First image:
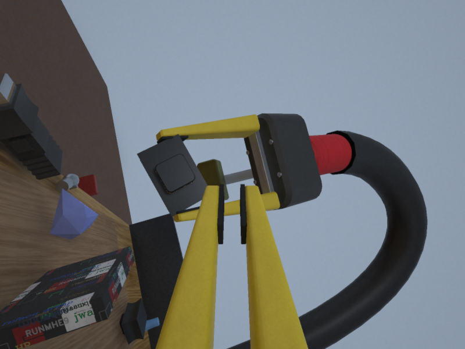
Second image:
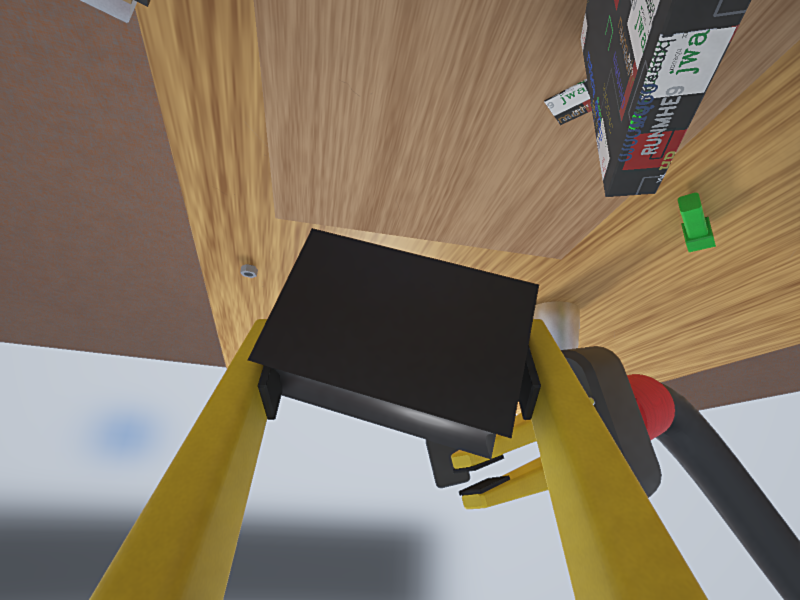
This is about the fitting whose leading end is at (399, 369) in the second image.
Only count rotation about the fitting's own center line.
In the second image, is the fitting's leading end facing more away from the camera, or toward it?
away
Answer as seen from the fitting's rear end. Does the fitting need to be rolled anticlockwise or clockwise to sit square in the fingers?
anticlockwise
